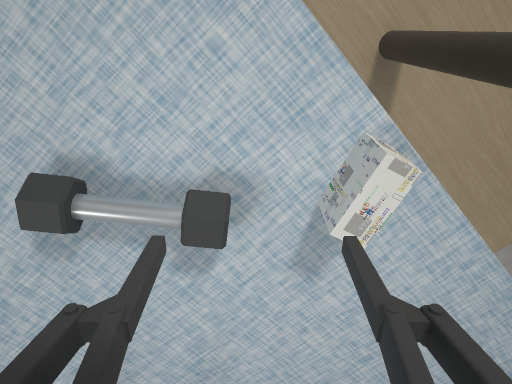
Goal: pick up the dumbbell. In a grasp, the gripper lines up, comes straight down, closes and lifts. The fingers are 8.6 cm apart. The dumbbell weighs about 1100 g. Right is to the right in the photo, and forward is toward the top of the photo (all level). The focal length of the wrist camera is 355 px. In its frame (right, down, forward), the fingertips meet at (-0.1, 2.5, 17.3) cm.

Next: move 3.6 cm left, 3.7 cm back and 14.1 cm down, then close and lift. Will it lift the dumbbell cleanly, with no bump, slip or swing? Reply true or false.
false
